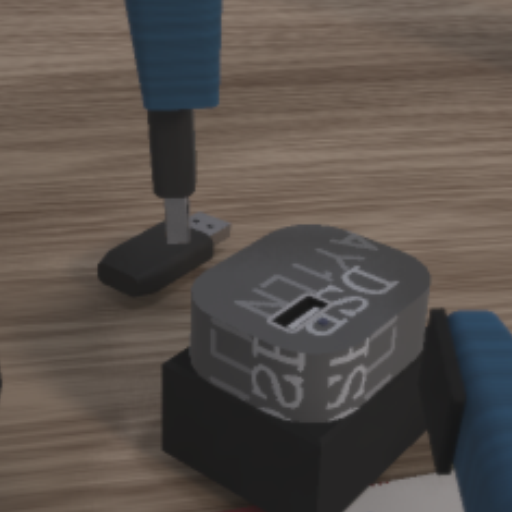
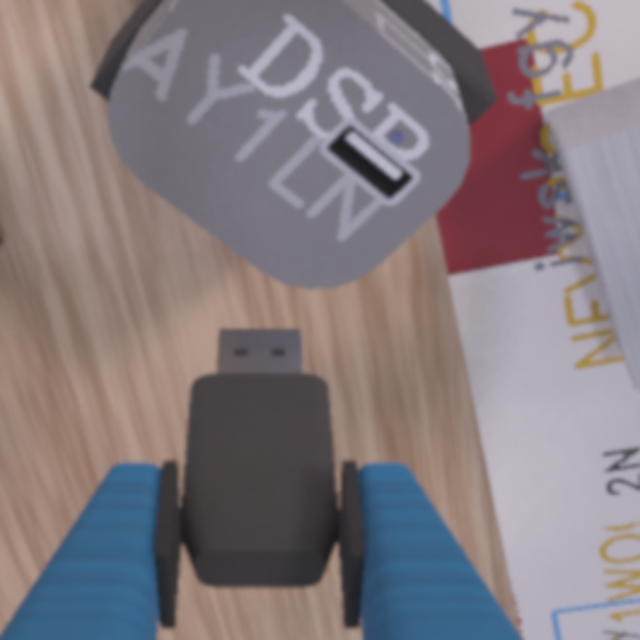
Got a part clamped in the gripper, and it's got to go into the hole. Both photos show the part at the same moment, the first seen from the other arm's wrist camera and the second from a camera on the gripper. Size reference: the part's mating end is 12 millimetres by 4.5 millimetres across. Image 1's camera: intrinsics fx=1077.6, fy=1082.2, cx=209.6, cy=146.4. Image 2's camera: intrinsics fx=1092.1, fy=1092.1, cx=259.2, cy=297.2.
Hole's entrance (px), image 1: x=300, y=312
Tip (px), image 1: x=178, y=228
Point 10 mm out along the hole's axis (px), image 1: x=303, y=267
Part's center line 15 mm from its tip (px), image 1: x=174, y=163
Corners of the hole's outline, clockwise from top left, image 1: x=270, y=321, x=308, y=295, x=329, y=304, x=292, y=330
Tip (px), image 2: x=259, y=339
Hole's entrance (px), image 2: x=370, y=162
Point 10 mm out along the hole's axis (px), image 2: x=372, y=195
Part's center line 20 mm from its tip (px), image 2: x=259, y=434
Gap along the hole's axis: 0.0099 m
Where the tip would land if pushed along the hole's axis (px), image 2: x=262, y=303
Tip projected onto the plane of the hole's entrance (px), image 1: x=178, y=271
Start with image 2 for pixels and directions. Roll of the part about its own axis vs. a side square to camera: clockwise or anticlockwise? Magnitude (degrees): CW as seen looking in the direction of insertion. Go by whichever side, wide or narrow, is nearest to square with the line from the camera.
0°
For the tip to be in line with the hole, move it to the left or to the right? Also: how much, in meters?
Right, 0.0154 m
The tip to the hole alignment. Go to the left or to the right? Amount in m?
Right, 0.0154 m
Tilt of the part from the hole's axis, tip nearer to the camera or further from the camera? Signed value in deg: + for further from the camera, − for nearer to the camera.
-4
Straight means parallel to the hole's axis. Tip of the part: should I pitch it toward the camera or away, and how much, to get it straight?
Away, 4°
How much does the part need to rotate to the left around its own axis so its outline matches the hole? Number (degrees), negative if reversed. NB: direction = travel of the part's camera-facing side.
-40
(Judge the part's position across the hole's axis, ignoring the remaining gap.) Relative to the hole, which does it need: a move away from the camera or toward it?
toward
